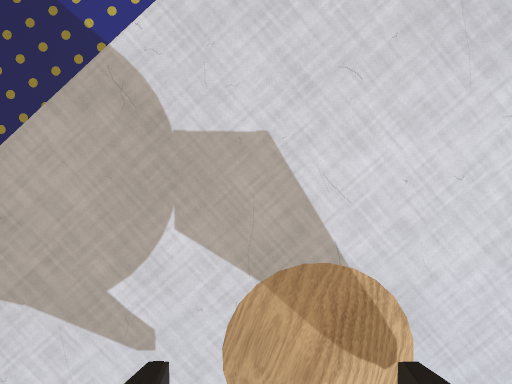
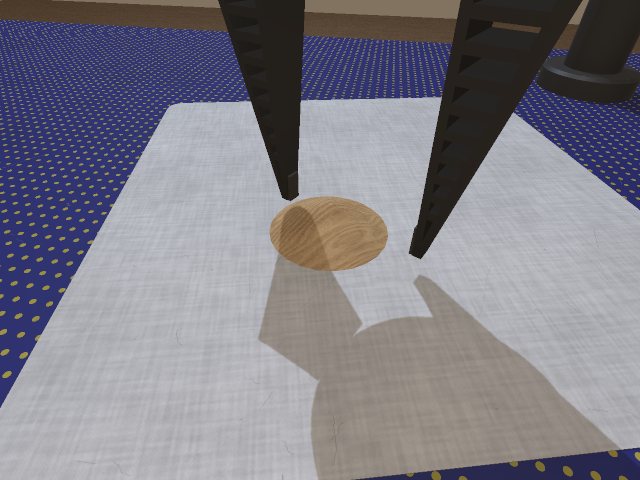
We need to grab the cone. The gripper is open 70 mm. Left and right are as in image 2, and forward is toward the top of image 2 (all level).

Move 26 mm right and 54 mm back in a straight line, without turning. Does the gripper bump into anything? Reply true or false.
true
